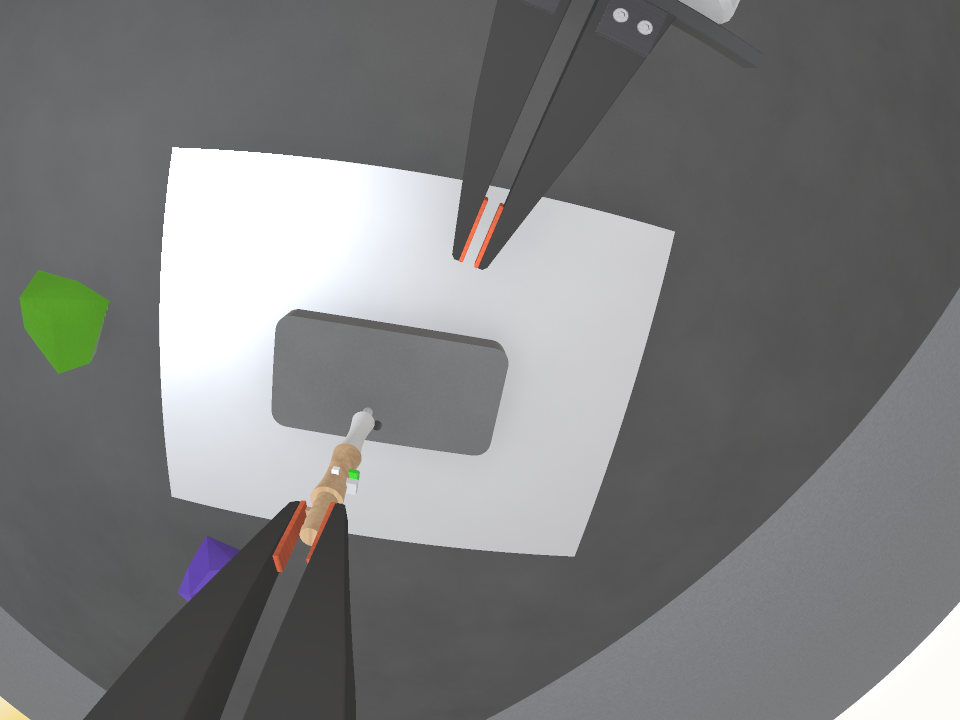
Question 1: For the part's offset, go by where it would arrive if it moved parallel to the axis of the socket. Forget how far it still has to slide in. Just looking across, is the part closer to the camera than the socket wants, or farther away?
closer

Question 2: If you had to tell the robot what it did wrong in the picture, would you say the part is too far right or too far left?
I'd say it's too far left.

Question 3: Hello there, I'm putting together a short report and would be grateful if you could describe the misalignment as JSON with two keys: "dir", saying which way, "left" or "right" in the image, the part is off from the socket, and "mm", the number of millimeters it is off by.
{"dir": "left", "mm": 4.6}

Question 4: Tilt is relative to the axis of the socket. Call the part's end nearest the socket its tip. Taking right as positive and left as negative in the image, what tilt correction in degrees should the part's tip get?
-4°

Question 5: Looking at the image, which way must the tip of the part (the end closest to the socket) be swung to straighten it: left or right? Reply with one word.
left

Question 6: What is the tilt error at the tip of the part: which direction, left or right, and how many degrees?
Right, 4°
